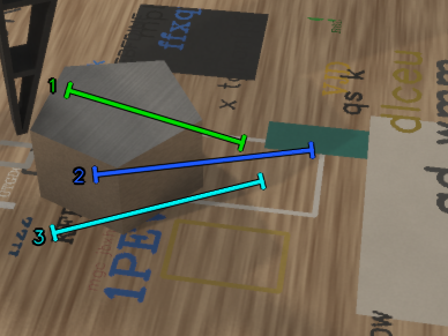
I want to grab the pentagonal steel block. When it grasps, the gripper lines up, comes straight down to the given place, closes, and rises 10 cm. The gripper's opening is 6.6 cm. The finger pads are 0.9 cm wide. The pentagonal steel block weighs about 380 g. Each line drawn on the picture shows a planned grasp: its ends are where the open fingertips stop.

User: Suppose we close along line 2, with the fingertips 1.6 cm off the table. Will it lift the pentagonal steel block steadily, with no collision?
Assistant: No.
